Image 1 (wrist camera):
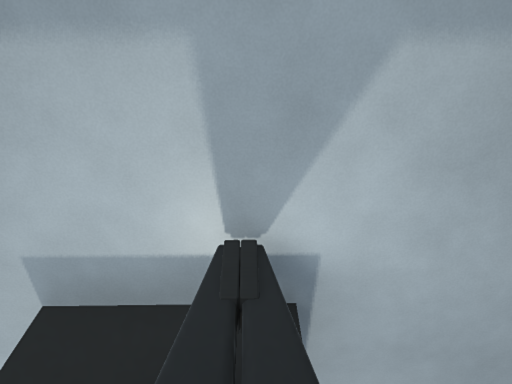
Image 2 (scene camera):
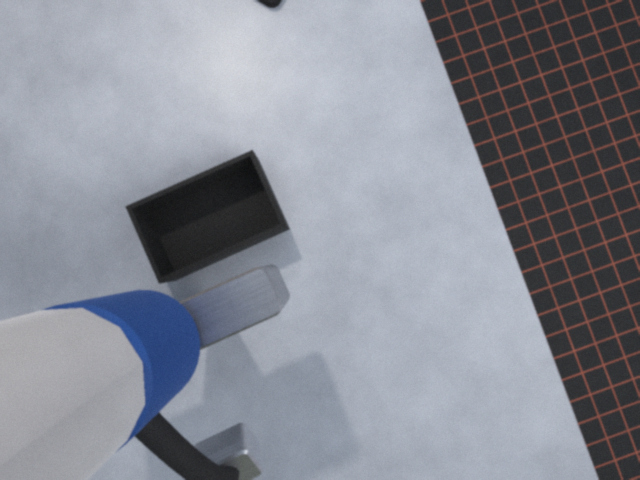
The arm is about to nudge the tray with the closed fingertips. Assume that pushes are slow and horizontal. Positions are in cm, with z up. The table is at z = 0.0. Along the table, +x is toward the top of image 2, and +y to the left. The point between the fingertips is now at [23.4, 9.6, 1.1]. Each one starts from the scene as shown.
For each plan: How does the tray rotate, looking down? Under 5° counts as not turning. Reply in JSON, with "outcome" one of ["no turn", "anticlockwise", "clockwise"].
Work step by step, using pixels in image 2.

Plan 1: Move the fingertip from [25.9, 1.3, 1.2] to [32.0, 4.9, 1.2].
Center of mass: [213, 218]
Path: [308, 281] to [268, 212]
Looking along the push, its line passes 4.4 cm right of the center of mass.
Pushing on the right turns it counterclockwise.
Answer: {"outcome": "anticlockwise"}

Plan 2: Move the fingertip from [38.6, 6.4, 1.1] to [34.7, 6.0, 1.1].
Center of mass: [213, 218]
Path: [252, 138] to [255, 181]
Looking along the push, its line passes 3.9 cm left of the center of mass.
Pushing on the left turns it clockwise.
Answer: {"outcome": "clockwise"}

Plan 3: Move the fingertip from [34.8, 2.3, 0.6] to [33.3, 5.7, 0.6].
Center of mass: [213, 218]
Path: [298, 181] to [260, 198]
Looking along the push, its line passes 0.1 cm right of the center of mass.
That leaves almost no lever to turn it.
Answer: {"outcome": "no turn"}

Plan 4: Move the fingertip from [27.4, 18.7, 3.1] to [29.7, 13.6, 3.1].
Center of mass: [213, 218]
Path: [99, 264] to [160, 237]
Looking along the push, its line passes 0.1 cm left of the center of mass.
That leaves almost no lever to turn it.
Answer: {"outcome": "no turn"}

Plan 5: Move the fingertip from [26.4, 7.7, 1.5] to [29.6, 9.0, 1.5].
Center of mass: [213, 218]
Path: [235, 276] to [221, 239]
The line of the push goes through the center of mass.
That leaves almost no lever to turn it.
Answer: {"outcome": "no turn"}
